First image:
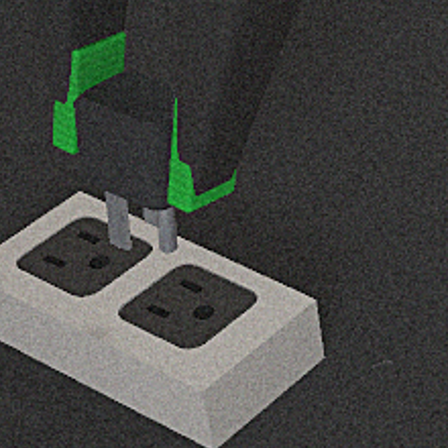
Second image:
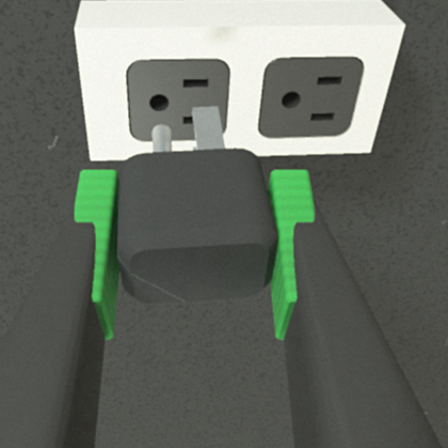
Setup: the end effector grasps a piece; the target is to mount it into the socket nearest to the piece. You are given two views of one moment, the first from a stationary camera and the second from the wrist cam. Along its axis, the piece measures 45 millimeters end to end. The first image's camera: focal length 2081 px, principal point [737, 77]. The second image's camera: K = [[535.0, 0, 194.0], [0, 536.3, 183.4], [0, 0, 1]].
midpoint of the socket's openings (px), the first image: [188, 304]
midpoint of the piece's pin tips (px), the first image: [152, 242]
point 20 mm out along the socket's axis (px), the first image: [177, 248]
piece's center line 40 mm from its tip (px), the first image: [141, 112]
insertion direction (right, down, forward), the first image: [0.00, 0.83, 0.56]
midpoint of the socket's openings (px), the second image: [178, 102]
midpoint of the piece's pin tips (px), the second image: [184, 129]
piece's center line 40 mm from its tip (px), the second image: [197, 255]
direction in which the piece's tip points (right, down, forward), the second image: [-0.08, -0.70, 0.71]
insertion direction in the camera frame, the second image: [-0.08, -0.62, 0.78]
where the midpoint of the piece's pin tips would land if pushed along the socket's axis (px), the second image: [178, 78]
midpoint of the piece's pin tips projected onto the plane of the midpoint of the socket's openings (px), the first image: [167, 320]
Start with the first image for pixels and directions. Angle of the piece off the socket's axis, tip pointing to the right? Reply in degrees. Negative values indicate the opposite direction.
-5
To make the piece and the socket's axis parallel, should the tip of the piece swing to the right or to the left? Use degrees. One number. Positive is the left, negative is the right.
-5
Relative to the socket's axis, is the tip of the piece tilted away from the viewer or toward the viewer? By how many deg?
toward, 4 degrees
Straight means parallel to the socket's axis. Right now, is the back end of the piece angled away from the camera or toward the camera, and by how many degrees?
Away from the camera, 4 degrees
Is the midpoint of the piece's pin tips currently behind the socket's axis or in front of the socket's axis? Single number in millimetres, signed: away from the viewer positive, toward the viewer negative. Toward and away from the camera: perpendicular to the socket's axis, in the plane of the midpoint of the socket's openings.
-4.9
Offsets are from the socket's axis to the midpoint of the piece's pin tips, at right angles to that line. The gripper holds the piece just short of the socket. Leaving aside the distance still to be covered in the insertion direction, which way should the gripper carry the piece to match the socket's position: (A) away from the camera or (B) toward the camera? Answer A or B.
A
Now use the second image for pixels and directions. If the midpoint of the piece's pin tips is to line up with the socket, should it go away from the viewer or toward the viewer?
away
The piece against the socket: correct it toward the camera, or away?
away
